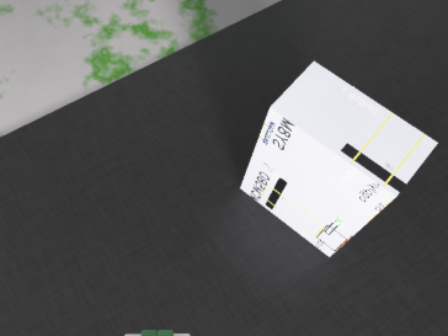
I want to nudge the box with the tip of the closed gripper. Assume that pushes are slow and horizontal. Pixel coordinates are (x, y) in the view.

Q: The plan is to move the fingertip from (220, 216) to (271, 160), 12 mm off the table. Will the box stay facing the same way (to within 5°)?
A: No
